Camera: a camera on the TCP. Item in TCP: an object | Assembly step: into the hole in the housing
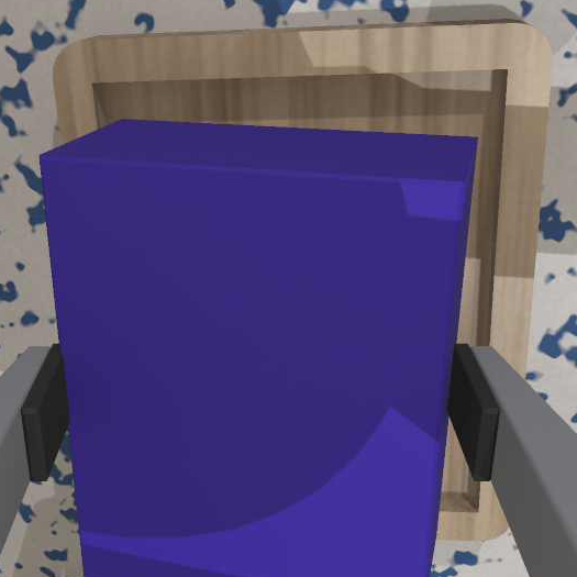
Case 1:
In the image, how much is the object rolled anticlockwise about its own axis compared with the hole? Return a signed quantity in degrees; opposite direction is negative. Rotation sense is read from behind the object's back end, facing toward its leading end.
-3

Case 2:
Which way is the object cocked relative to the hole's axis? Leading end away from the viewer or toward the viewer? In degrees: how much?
toward, 2 degrees

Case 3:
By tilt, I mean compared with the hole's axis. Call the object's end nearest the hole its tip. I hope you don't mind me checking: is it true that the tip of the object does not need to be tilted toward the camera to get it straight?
Yes

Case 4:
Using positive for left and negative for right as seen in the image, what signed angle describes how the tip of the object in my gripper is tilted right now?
-8°

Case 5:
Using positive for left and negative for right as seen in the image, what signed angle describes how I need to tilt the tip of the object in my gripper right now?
8°

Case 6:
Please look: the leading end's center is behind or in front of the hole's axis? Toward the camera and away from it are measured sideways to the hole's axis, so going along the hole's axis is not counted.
behind

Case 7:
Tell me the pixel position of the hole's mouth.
(300, 314)

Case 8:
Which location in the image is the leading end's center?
(289, 338)

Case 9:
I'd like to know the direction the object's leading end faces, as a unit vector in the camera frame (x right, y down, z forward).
[0.26, -0.42, 0.87]

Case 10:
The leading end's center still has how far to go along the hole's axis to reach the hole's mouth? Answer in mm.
4.4 mm

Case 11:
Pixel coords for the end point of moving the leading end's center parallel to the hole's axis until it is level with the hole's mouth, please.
(292, 325)

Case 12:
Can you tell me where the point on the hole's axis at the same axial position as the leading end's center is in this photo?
(297, 327)
